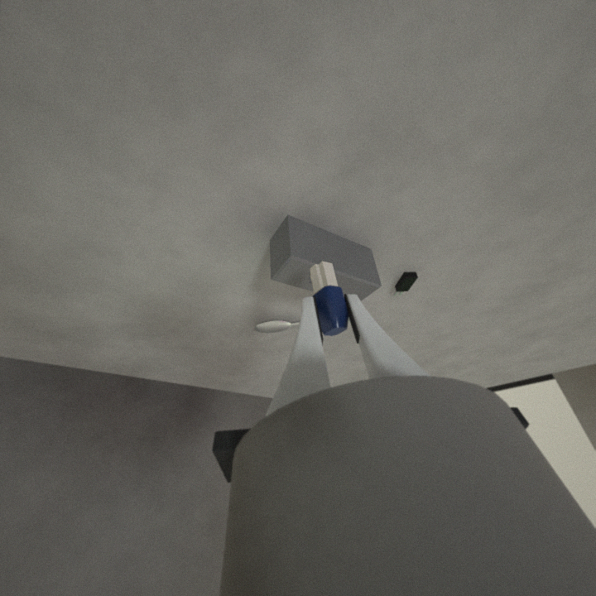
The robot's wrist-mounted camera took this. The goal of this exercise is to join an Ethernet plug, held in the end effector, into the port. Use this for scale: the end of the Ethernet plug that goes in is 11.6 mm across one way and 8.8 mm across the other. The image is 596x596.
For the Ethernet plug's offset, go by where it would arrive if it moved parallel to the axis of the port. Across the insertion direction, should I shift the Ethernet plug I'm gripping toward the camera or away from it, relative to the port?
I should shift it away from the camera.
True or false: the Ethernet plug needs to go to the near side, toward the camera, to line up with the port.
False
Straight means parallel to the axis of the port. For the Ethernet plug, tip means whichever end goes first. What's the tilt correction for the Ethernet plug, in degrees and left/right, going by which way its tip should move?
4° right
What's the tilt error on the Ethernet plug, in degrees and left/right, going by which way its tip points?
4° left
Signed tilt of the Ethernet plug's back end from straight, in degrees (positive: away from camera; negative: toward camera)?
+7°
